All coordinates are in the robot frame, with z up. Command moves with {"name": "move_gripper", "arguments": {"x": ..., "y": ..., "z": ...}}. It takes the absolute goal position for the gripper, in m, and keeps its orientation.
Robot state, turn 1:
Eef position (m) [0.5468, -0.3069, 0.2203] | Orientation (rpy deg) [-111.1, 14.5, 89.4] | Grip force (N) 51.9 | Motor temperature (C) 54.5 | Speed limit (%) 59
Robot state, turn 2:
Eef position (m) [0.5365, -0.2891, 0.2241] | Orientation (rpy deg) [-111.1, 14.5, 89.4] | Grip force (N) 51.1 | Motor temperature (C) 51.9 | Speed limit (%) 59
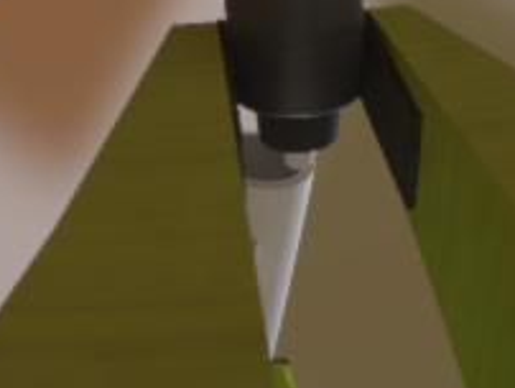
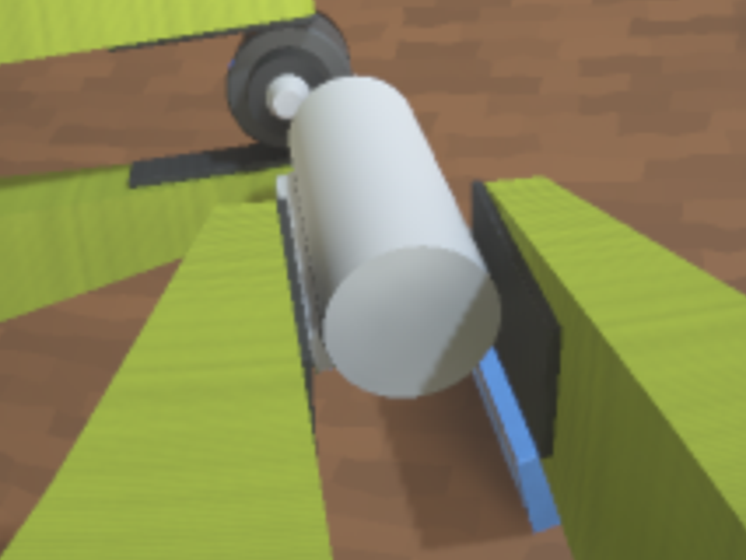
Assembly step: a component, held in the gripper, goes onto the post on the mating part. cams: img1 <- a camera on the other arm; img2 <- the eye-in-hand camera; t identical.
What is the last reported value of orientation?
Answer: [-111.1, 14.5, 89.4]

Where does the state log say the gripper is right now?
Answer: [0.5365, -0.2891, 0.2241]

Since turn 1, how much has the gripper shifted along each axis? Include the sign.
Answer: [-0.0103, 0.0178, 0.0038]
